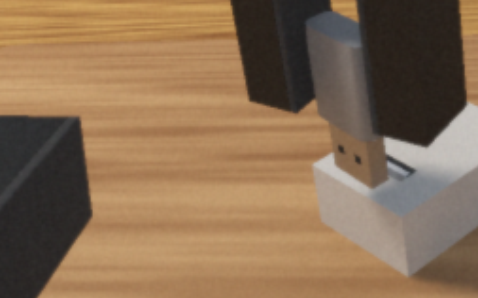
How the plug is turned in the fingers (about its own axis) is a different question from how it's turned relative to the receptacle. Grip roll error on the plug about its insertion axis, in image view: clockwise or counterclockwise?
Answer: clockwise
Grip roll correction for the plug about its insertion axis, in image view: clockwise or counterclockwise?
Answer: counterclockwise
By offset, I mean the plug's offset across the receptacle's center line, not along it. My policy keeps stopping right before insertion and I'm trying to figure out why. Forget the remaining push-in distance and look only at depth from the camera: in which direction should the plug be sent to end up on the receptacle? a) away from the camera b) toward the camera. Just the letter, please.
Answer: a
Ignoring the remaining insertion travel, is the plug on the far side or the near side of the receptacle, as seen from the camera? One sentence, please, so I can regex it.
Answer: It is on the near side.
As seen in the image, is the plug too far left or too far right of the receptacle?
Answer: Too far left
